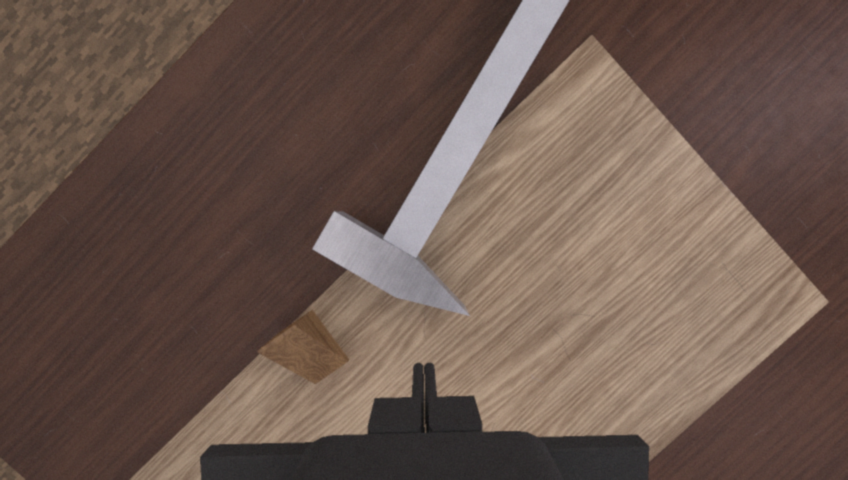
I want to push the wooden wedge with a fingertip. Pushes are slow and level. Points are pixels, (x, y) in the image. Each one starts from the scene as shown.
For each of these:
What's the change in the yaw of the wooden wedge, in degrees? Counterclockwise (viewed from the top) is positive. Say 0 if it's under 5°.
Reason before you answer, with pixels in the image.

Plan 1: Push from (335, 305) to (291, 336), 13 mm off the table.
Center of mass: (303, 345)
Looking along the push, its line passes 9 mm right of the center of mass.
Pushing on the right turns it counterclockwise.
Answer: 34

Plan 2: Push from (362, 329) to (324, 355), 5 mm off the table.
Center of mass: (303, 345)
Looking along the push, its line passes 13 mm left of the center of mass.
Pushing on the left turns it clockwise.
Answer: -32

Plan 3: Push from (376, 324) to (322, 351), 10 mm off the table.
Center of mass: (303, 345)
Looking along the push, its line passes 9 mm left of the center of mass.
Pushing on the left turns it clockwise.
Answer: -25

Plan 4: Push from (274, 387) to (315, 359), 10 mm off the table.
Center of mass: (303, 345)
Looking along the push, its line passes 11 mm right of the center of mass.
Pushing on the right turns it counterclockwise.
Answer: 39

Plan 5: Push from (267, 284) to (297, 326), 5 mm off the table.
Center of mass: (303, 345)
The line of the push goes through the center of mass.
That leaves almost no lever to turn it.
Answer: 0
